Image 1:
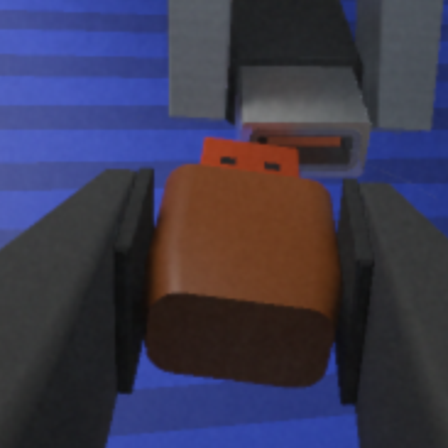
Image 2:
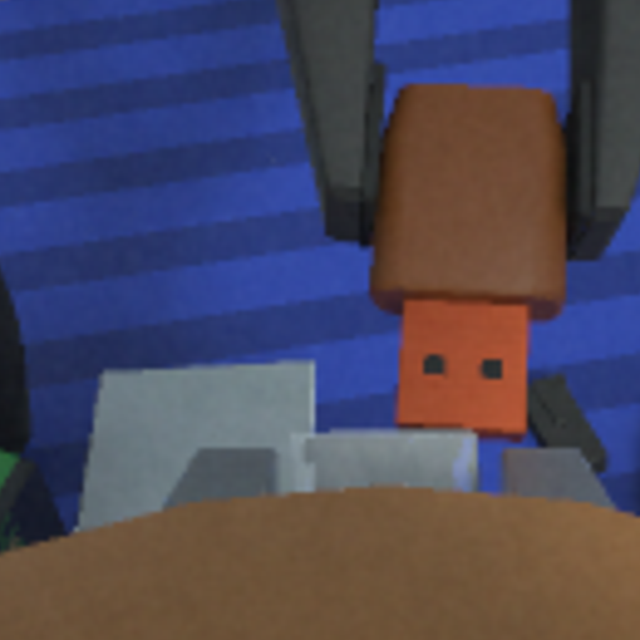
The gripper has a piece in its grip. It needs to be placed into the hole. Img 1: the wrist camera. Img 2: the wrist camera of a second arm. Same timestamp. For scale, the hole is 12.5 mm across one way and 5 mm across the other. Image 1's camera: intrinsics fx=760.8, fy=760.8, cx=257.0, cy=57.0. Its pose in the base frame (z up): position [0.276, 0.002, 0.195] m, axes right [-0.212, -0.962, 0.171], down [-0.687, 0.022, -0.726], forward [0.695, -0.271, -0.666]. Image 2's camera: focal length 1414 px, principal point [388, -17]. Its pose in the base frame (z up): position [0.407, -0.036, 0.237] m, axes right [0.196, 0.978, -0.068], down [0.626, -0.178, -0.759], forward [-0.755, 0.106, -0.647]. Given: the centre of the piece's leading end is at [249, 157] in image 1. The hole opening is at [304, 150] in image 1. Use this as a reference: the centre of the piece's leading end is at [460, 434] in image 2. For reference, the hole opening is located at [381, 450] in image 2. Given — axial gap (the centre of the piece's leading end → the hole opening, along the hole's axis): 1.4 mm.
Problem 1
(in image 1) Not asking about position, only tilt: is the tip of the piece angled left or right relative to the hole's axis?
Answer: right
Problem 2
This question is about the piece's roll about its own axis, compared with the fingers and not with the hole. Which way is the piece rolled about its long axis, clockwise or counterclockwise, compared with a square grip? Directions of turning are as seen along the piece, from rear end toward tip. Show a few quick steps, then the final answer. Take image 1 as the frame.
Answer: Across its tip, its midline runs from [202, 151] to [295, 163]
Square in the fingers, that would run from [202, 154] to [295, 159]
So it's rolled about 5° clockwise
Answer: clockwise
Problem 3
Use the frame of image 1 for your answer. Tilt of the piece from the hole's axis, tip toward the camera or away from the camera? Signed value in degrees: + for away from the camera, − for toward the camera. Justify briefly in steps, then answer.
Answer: Tip at [249, 157]
30 mm back along its center line: [240, 315]
If it were straight, that would be at [268, 361]
The difference has a component of 43.1 px toward the camera
At about 6.94 px/mm, that's 43.1 / 6.94 = 6.2 mm
Its rear end leans asin(6.2 / 30) = 12° that way, so its tip points away from the camera
Answer: 12
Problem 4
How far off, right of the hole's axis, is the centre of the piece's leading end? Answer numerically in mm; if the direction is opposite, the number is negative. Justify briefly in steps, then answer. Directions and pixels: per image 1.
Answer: Tip at [249, 157], hole at [304, 150]
Gap along the axis ≈ 1.4 mm
Pushed straight in, it lands at [248, 150]
Its miss has a component of 55.3 px left
Scale that way ≈ 7.7 px/mm
Offset = 55.3 / 7.7 = 7.2 mm
Answer: -7.2
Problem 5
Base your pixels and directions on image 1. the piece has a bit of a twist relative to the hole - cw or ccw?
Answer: cw
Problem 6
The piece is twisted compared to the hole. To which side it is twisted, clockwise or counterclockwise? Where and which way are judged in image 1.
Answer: Clockwise
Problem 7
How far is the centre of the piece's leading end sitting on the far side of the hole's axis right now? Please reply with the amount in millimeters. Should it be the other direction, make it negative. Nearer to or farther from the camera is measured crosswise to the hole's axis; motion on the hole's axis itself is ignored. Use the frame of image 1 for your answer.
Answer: -1.3
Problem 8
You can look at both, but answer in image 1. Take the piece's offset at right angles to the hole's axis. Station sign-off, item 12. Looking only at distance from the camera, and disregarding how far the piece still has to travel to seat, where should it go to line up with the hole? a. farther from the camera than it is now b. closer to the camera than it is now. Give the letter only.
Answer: a
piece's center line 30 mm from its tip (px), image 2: [474, 133]
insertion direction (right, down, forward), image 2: [0.03, 0.78, -0.63]
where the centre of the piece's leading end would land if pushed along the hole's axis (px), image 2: [461, 449]
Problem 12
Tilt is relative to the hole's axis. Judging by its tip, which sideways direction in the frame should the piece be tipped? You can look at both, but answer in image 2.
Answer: Right
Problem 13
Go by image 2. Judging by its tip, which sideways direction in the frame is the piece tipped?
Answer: Left
